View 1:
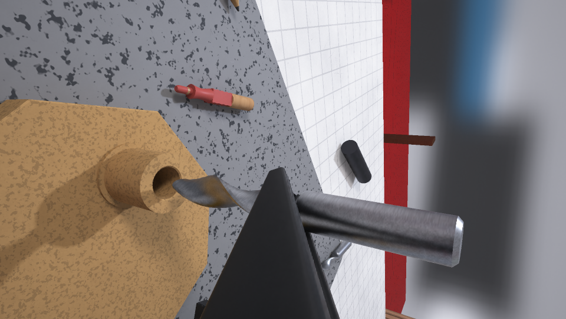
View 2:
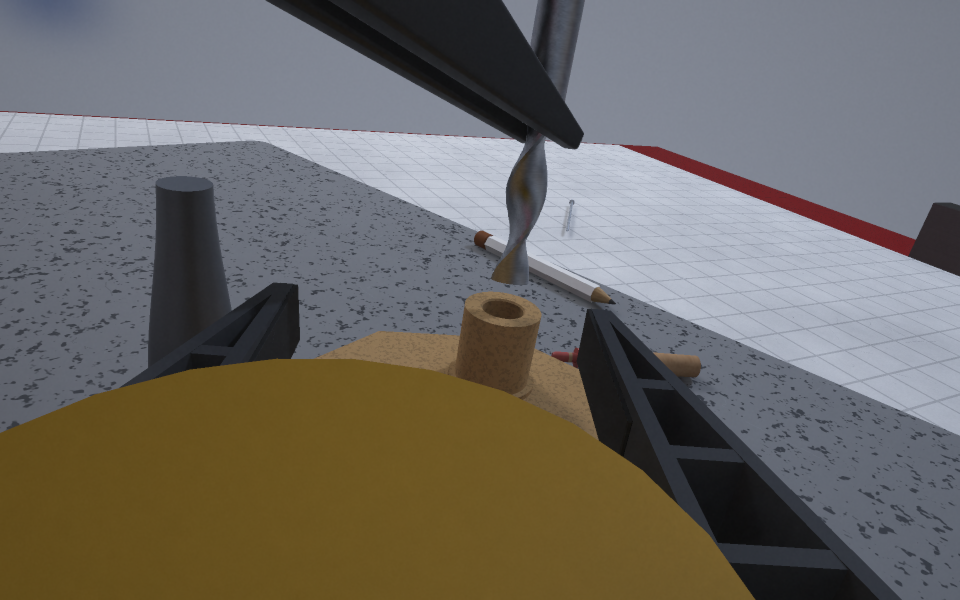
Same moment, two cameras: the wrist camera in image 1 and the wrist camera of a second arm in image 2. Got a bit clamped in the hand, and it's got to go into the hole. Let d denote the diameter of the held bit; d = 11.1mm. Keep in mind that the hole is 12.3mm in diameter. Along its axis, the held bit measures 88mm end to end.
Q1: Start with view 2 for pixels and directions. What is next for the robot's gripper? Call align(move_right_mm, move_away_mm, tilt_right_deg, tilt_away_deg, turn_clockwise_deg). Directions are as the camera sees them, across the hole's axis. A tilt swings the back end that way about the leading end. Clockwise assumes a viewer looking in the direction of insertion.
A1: align(-0.4, -0.4, 0, 0, 0)
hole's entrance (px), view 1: (167, 183)
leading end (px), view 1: (184, 185)
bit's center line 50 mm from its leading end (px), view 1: (305, 210)
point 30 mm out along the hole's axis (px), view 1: (227, 195)
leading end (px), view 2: (509, 280)
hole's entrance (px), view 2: (503, 308)
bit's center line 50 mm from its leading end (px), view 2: (542, 102)
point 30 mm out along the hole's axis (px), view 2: (521, 210)
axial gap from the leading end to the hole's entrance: 8.8 mm
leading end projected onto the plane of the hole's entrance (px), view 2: (504, 308)
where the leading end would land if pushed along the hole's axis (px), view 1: (168, 182)
